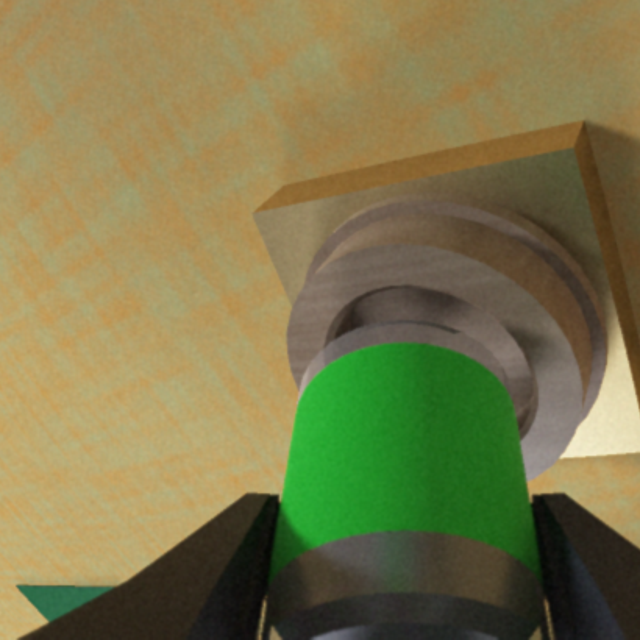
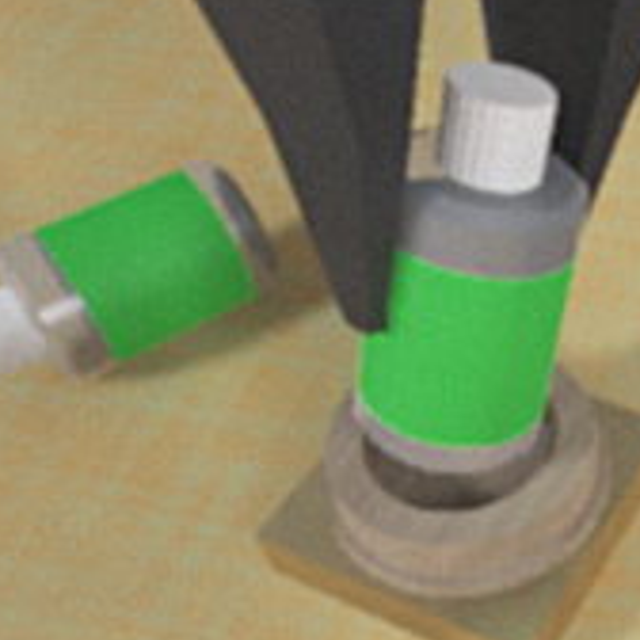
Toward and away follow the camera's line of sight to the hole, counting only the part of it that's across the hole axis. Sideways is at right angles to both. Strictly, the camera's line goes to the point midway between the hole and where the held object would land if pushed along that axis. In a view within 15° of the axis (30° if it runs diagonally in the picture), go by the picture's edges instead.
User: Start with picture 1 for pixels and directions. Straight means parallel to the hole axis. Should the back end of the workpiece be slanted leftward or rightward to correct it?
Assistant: It should be slanted leftward.
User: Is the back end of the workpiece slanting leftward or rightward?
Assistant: It slants rightward.
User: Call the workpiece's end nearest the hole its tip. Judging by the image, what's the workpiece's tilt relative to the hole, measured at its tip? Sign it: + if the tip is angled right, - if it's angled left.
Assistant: -18°
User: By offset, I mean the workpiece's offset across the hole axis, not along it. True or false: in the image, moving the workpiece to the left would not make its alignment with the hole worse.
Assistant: False
